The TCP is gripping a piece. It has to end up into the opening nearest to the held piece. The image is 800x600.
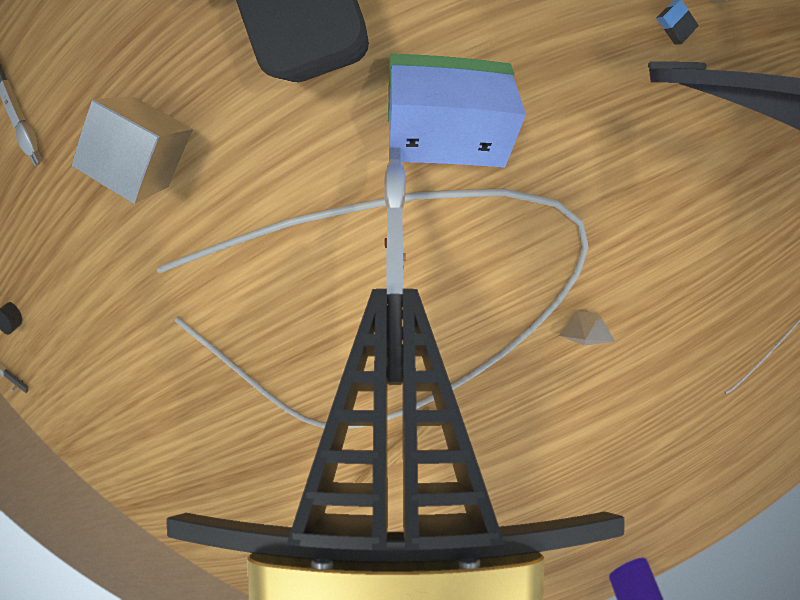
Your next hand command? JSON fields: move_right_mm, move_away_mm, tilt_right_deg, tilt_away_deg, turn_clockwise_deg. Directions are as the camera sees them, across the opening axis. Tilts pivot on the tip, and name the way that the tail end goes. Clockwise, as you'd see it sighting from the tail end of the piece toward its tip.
{"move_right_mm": 6.2, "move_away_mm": -2.2, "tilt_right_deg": 1, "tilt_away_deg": -2, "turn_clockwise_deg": 2}

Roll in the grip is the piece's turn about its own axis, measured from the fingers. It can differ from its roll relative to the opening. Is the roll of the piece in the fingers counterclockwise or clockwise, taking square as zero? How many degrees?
Can't tell exactly from this view: probably between 22° clockwise and 9° counterclockwise. A closer look or another angle would help.

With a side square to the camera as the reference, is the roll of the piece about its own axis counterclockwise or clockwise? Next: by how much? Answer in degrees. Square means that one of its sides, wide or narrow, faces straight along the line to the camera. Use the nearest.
Hard to tell from this view: probably between 14° clockwise and 17° counterclockwise. A closer look or another angle would help.
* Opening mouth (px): (412, 142)
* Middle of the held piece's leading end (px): (394, 150)
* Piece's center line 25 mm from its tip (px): (394, 209)
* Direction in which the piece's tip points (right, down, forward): [0.00, -0.94, 0.35]
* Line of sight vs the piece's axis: 49°
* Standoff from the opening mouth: 1.3 mm
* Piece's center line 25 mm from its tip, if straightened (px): (395, 207)
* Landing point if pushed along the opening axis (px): (394, 147)
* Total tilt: 2°
